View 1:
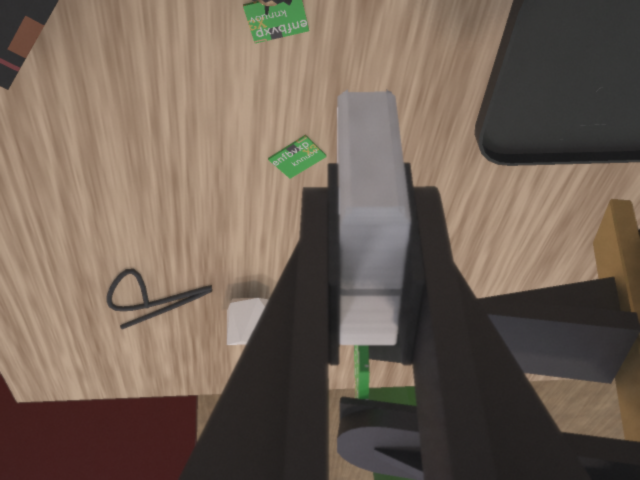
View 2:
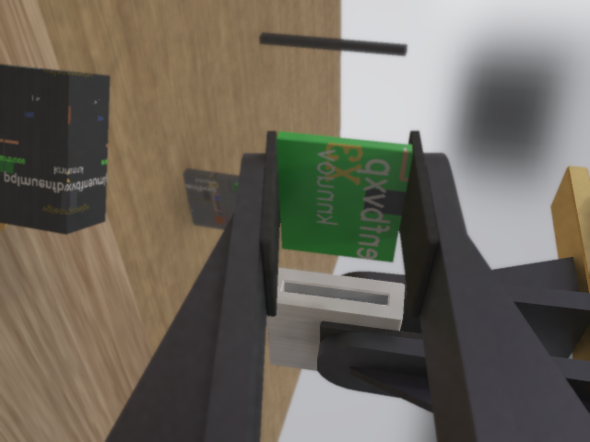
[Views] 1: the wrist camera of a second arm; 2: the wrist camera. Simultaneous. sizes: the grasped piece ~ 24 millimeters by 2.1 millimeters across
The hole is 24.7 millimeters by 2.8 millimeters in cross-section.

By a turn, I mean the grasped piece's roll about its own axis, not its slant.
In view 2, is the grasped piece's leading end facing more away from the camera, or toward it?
Away
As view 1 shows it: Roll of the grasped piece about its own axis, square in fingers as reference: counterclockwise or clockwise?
Counterclockwise
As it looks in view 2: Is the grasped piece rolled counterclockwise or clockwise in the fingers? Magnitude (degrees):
Clockwise, 9 degrees
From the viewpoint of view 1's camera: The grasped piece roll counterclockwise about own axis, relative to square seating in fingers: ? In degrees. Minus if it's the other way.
9
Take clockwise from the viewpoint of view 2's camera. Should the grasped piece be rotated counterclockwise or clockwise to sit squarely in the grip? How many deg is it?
Counterclockwise, 9 degrees
